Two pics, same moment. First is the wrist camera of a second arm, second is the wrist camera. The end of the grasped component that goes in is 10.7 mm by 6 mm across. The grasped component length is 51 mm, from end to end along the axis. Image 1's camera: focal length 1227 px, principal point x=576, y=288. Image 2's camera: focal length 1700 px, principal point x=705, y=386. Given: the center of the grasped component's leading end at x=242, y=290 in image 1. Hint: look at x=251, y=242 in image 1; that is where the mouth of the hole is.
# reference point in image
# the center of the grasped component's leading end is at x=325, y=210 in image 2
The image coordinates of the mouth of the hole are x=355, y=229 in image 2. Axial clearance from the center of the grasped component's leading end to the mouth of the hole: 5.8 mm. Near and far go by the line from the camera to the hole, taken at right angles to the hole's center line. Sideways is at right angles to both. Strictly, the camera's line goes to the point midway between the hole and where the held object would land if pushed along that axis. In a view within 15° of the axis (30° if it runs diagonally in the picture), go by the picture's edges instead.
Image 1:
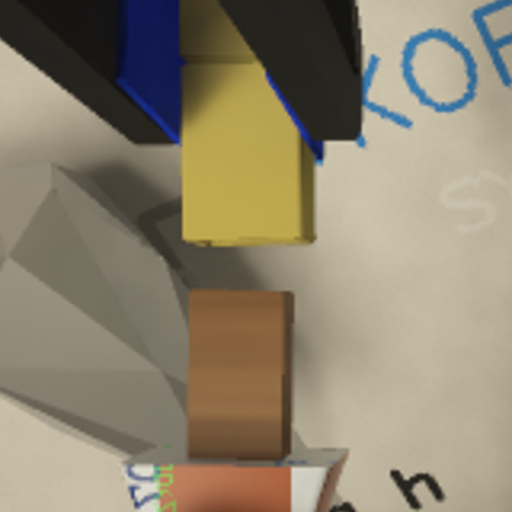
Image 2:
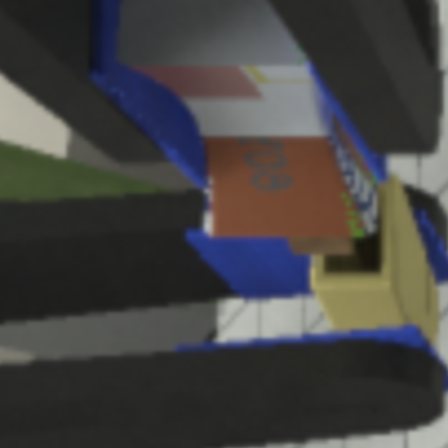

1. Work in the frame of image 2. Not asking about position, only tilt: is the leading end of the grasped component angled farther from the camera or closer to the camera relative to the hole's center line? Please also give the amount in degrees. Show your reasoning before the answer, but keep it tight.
If it were straight, the grasped component would be seen about 30° from end-on
It's seen about 26° from end-on
Its rear end leans 30 - 26 = 4° closer to the camera, so its leading end points farther from the camera
=> 4° farther

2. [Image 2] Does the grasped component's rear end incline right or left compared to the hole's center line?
right

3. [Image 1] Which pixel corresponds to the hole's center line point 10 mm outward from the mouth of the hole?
x=252, y=326

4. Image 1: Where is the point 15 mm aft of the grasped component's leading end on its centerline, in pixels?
x=240, y=418

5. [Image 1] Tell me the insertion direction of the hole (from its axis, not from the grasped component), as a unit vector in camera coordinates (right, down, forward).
[-0.03, -1.00, 0.05]

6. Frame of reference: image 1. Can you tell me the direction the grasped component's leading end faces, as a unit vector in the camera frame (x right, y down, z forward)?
[0.02, -1.00, 0.00]

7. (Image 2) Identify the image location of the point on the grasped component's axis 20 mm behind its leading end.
x=294, y=121

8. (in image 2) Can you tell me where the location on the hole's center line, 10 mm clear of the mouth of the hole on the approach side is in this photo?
x=336, y=185

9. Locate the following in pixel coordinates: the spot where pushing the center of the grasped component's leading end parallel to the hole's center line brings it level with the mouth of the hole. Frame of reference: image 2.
x=336, y=234

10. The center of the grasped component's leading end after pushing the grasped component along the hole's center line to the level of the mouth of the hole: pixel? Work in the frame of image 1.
x=241, y=241
